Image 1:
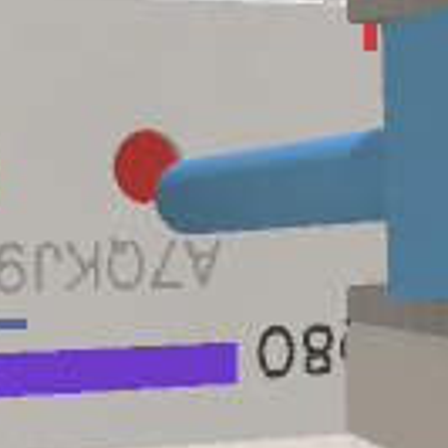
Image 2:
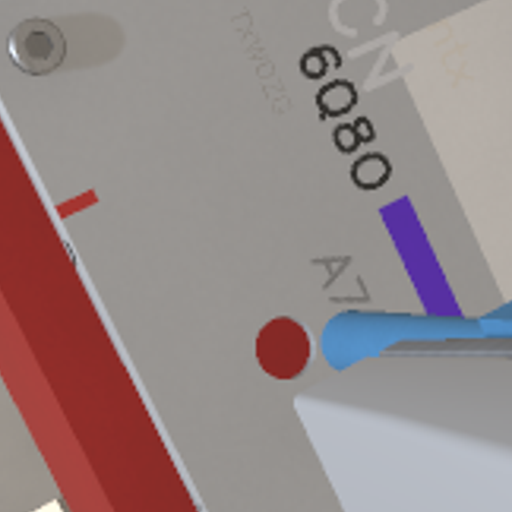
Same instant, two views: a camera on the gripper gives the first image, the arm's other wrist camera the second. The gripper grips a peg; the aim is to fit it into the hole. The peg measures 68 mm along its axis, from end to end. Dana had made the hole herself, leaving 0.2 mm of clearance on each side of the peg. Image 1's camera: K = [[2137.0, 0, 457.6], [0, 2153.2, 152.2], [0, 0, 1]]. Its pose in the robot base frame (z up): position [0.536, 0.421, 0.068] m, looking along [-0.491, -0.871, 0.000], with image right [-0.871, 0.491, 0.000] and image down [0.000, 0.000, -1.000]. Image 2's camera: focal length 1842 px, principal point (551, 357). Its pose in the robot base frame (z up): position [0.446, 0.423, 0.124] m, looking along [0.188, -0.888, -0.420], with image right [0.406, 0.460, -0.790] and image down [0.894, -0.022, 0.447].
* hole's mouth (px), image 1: (148, 166)
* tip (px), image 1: (189, 197)
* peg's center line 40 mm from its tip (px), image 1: (401, 172)
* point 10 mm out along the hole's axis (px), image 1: (193, 167)
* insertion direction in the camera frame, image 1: [-0.49, 0.00, 0.87]
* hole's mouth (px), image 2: (285, 348)
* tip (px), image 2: (351, 342)
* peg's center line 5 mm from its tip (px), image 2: (369, 344)
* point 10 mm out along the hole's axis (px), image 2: (321, 345)
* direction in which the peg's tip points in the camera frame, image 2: [-0.43, -0.04, 0.90]
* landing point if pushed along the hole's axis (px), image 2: (309, 345)
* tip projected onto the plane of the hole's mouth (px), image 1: (138, 194)
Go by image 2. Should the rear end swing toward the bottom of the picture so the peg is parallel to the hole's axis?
no
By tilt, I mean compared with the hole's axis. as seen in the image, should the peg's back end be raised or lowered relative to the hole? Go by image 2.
it should be raised.
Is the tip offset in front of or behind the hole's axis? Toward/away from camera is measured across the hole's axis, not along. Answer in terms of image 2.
behind
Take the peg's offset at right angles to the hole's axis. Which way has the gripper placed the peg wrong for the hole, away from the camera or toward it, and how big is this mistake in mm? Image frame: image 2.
Away from the camera, 3 mm.
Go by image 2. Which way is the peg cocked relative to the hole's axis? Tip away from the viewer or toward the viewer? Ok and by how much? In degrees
away, 2°
